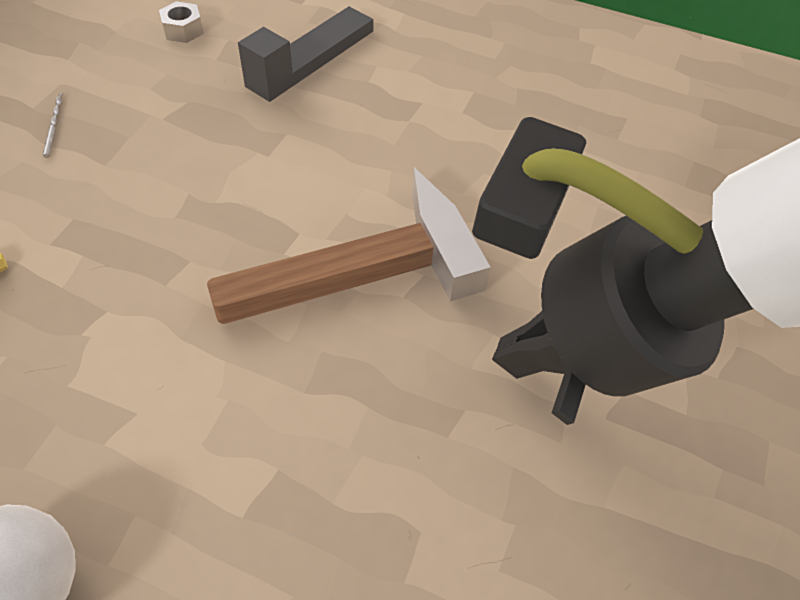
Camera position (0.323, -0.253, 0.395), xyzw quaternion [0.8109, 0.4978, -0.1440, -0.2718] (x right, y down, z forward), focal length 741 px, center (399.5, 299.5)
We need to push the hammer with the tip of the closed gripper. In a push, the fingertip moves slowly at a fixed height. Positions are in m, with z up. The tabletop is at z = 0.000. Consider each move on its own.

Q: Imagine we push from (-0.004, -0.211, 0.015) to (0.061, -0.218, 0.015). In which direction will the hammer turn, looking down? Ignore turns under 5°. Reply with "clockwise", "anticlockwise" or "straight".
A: anticlockwise

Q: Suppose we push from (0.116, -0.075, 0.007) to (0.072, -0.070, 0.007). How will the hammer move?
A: It slides along with almost no turn.

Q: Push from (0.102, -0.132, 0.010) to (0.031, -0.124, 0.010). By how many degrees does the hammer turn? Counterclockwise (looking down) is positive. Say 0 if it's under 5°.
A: -28
